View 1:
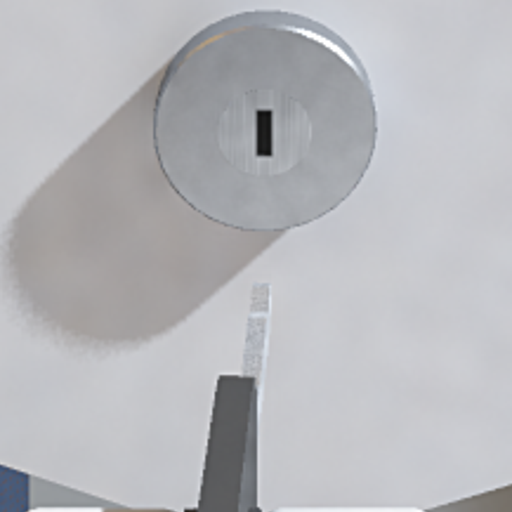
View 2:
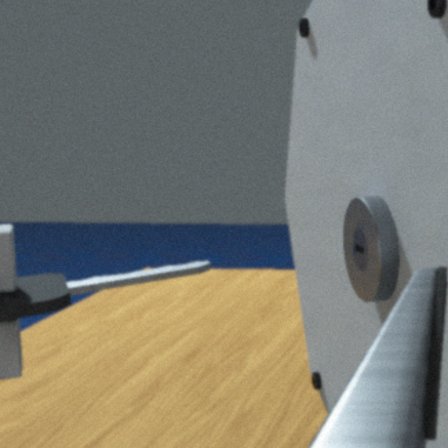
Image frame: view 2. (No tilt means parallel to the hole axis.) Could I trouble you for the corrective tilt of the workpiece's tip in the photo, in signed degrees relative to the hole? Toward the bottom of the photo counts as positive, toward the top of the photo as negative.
+3.7°
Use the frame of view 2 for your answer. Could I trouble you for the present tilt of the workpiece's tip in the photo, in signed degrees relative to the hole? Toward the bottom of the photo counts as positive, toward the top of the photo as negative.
-3.7°
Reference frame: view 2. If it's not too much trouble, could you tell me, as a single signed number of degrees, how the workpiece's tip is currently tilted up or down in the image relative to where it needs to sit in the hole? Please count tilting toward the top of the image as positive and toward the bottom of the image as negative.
+3.7°
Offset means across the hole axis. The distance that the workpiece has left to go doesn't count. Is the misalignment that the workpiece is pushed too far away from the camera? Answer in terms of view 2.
No
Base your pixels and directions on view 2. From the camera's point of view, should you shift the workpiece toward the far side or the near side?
The far side
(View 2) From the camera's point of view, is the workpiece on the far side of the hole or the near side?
The near side
